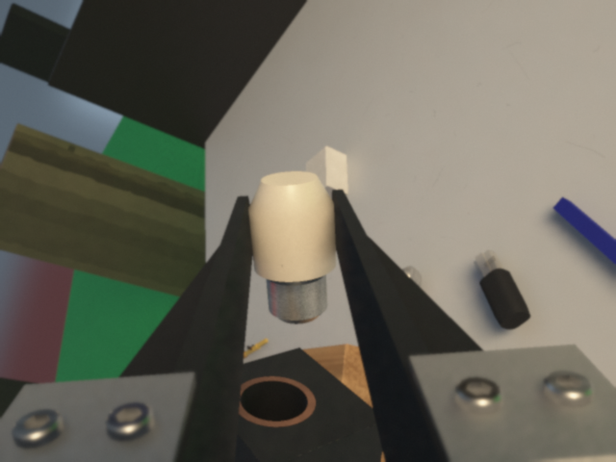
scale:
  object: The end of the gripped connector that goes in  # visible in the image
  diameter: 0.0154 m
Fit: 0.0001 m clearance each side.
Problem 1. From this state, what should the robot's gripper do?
Swing the gripped connector's back end 8° right, pivoting on its leading end. Shift the gripped connector 4.3 mm left and 23.4 mm toward the camera. Then push it straight in.

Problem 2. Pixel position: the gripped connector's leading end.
(298, 314)

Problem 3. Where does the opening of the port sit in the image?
(274, 400)

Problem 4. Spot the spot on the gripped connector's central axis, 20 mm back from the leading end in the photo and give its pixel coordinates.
(293, 242)

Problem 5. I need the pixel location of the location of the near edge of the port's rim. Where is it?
(272, 421)

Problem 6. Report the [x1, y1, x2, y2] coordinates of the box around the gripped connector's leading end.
[278, 305, 319, 324]

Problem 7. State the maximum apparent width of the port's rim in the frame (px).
68

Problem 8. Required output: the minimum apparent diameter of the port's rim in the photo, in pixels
41

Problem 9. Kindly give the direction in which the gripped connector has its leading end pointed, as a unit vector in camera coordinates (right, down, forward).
[0.06, 0.94, 0.34]

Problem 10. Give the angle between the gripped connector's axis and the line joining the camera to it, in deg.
63

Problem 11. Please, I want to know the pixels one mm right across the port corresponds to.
4.4

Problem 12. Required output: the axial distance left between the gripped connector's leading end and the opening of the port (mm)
10.3

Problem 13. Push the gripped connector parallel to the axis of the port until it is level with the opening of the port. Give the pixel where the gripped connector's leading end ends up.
(295, 348)

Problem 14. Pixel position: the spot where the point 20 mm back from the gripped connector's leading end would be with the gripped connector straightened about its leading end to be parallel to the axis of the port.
(304, 242)
